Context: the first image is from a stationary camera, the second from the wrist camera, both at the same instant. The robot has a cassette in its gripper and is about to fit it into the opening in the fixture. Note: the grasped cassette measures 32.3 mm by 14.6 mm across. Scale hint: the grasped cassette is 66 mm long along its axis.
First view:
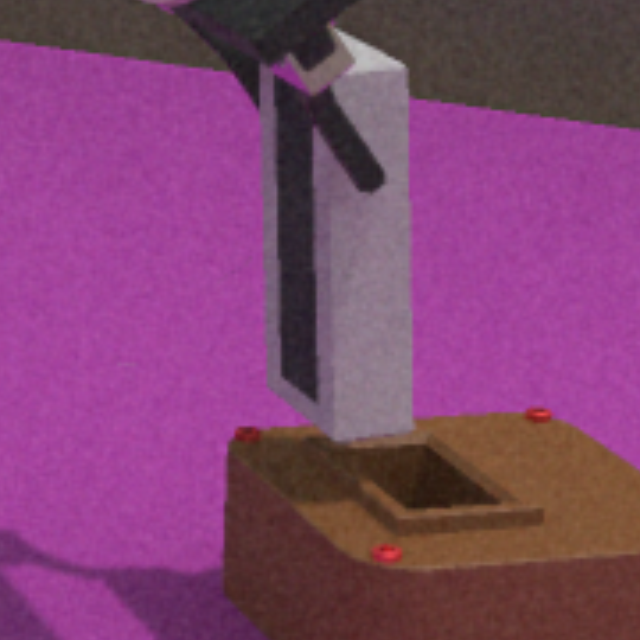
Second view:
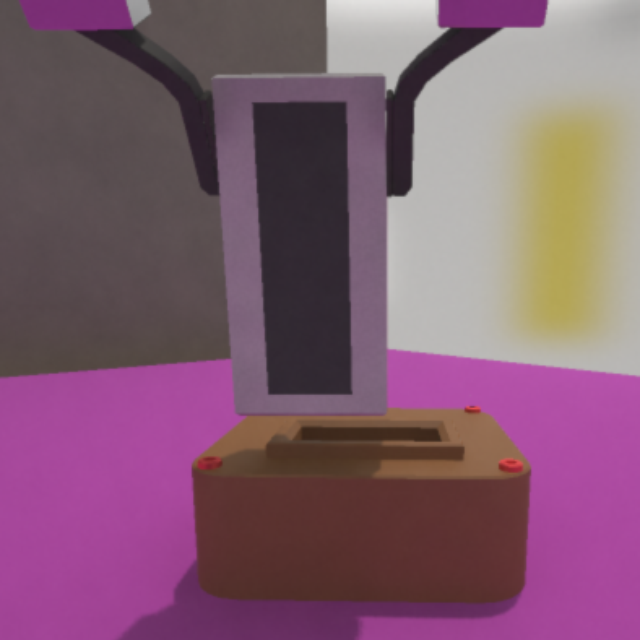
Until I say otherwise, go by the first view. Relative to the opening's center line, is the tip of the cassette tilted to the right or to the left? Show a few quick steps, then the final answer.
Tip at (338, 412)
30 mm back along its center line: (335, 249)
If it were straight, that would be at (345, 248)
The difference has a component of 10.3 px to the left
At about 5.75 px/mm, that's 10.3 / 5.75 = 1.8 mm
Its top leans asin(1.8 / 30) = 3° that way, so its tip points to the right
Answer: Right
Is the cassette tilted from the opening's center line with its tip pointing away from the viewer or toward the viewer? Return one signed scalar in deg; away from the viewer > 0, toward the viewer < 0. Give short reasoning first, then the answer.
If it were straight, the cassette would be seen about 73° from end-on
It's seen about 72° from end-on
Its top leans 73 - 72 = 1° toward the viewer, so its tip points away from the viewer
Answer: 1
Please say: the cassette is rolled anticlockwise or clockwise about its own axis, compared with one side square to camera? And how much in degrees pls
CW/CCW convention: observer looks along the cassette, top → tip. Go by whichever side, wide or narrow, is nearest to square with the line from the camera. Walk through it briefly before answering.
Across its tip, its midline runs from (304, 417) to (372, 408)
Square to the camera, that would run from (302, 412) to (375, 412)
So it's rolled about 22° anticlockwise
Answer: 22 deg anticlockwise
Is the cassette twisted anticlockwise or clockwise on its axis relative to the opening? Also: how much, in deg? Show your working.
Across its tip, its midline runs from (304, 417) to (372, 408)
Matched to the opening, that would run from (304, 417) to (372, 408)
So it's rolled about 0°
Answer: 0 deg
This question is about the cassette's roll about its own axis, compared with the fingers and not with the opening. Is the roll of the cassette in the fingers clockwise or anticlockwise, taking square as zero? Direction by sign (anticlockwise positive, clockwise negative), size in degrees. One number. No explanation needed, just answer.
0
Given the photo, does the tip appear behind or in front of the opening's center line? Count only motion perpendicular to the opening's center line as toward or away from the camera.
Behind
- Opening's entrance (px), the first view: (418, 470)
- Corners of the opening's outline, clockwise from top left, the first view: (332, 441), (425, 435), (510, 499), (412, 507)
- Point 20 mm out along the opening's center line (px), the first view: (424, 360)
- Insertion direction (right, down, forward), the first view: [-0.02, 0.98, 0.18]
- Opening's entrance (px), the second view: (367, 429)
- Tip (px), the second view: (315, 408)
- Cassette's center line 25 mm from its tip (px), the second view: (311, 295)
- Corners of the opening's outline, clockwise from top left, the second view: (301, 420), (437, 422), (443, 439), (288, 438)
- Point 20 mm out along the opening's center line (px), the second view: (367, 348)
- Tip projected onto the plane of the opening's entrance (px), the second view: (316, 440)
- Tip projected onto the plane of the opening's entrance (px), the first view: (336, 454)
